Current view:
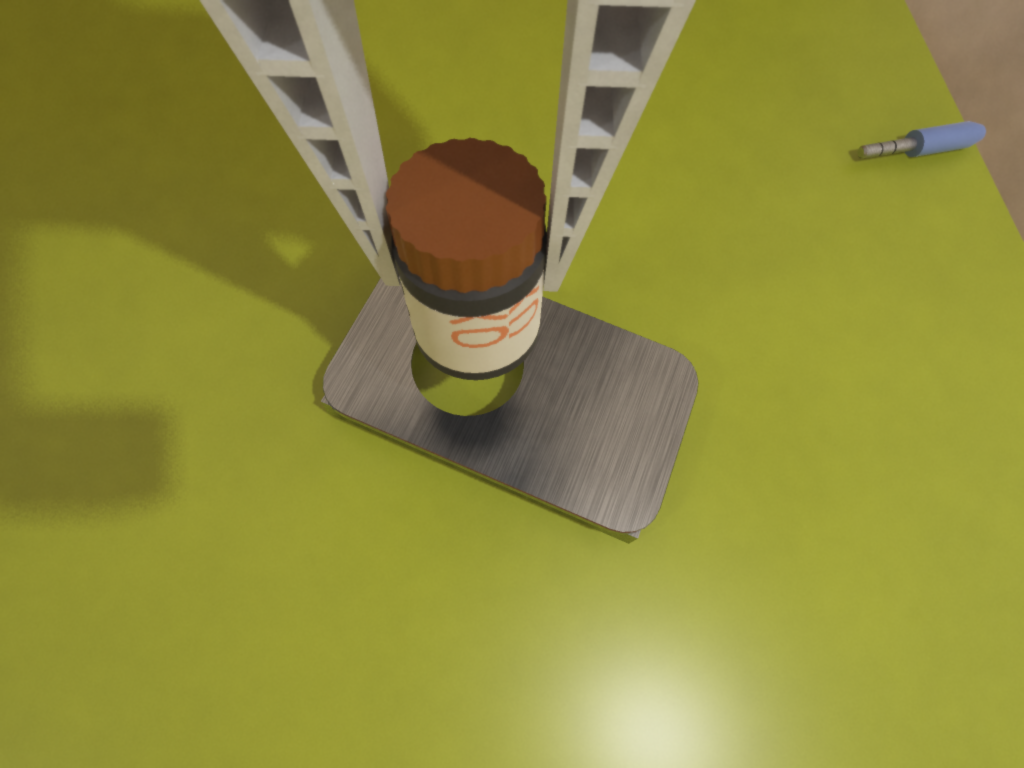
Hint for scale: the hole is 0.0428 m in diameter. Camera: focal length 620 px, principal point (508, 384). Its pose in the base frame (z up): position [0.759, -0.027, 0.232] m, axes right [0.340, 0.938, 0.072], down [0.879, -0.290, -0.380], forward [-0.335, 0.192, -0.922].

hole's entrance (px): (467, 362)
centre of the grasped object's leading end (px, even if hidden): (477, 327)
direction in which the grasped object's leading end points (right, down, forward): [0.00, 0.44, 0.90]

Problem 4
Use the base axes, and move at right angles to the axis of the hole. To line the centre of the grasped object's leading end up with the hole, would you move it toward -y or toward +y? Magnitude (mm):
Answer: -y, 0.3 mm

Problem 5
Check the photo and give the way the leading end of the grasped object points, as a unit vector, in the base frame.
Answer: [0.08, 0.04, -1.00]
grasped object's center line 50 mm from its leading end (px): (468, 220)
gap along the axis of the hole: 40.6 mm

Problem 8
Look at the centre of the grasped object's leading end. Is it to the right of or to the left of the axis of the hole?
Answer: right

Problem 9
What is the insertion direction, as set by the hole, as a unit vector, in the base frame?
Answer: [0.00, 0.00, -1.00]
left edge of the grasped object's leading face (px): (421, 327)
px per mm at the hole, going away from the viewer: 2.4

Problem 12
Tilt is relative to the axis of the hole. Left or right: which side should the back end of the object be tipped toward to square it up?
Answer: Right

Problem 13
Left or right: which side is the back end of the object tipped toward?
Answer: Left

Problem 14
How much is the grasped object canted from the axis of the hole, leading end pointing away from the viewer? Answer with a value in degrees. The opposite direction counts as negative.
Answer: -4

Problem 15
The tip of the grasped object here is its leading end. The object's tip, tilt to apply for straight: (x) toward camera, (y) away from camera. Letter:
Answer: y
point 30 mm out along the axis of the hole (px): (469, 325)
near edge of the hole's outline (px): (465, 415)

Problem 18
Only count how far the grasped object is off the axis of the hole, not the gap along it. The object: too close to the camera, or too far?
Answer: Too close
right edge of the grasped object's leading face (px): (532, 328)
